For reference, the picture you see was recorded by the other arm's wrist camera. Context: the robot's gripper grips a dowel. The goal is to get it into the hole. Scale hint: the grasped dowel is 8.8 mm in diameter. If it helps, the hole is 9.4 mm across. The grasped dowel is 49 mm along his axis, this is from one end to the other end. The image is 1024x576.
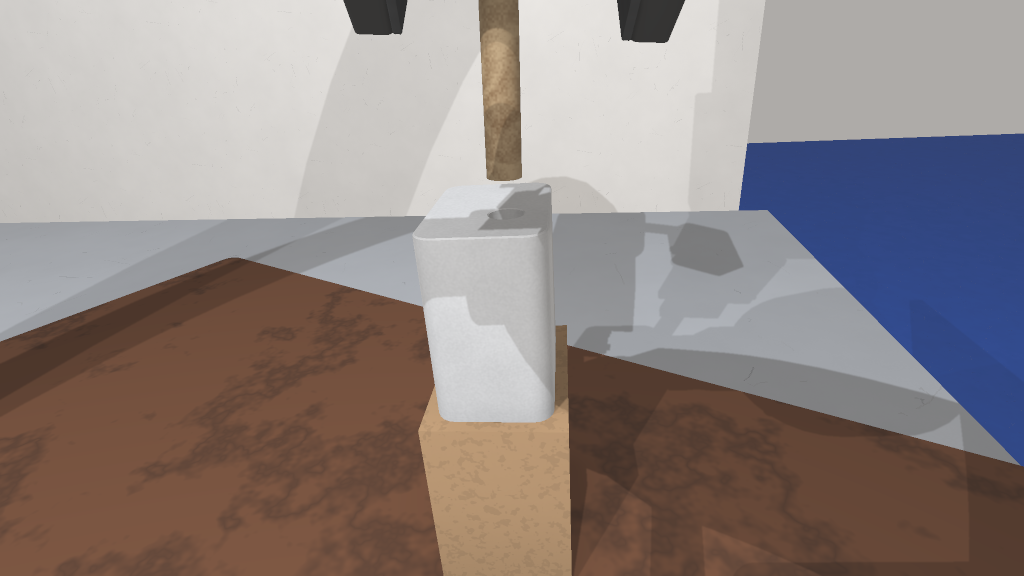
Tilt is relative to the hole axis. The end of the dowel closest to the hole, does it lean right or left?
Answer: It leans left.
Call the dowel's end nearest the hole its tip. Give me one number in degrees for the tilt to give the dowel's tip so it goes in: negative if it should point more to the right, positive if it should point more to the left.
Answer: -2.0°
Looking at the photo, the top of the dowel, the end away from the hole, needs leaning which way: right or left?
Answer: left
